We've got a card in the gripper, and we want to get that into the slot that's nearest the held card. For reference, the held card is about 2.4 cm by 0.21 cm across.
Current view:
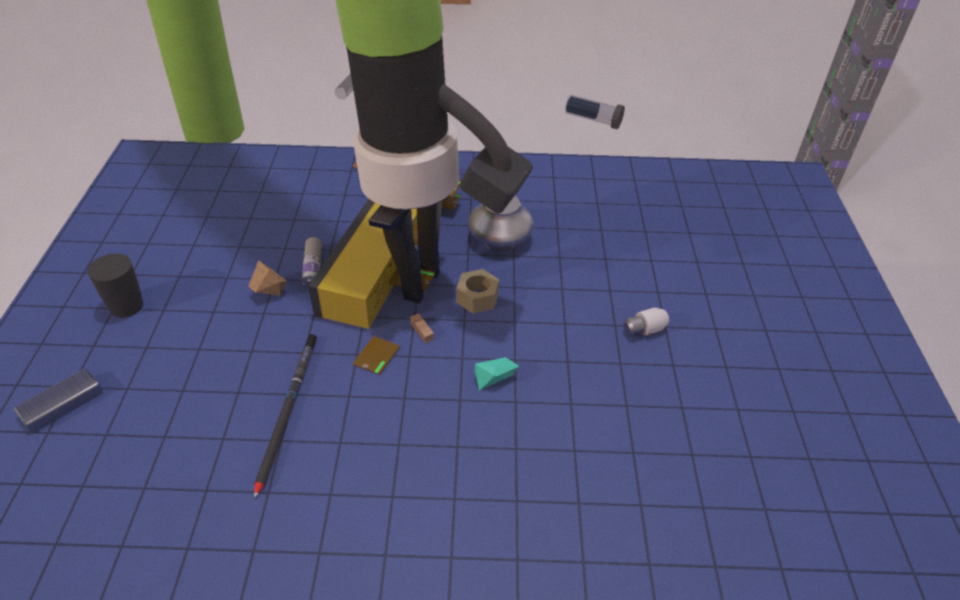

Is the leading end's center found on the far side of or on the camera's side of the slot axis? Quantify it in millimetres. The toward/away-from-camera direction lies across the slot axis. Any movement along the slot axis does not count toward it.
Unclear from this view: somewhere between 3.0 mm to the camera's side and 9.0 mm to the far side. I'd look again from closer, or from another side.

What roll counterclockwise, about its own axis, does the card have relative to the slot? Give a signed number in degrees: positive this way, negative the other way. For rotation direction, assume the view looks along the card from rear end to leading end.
0

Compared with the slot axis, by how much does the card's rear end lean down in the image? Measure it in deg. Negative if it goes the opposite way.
0
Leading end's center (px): (394, 274)
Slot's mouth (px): (394, 274)
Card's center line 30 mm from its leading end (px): (427, 281)
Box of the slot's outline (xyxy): [388, 263, 399, 284]
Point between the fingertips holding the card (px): (422, 285)
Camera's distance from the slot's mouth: 63.7 cm
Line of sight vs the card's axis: 72°

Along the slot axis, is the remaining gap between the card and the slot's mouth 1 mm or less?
Yes
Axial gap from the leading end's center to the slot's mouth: 0.2 mm
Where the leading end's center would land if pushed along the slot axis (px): (394, 274)
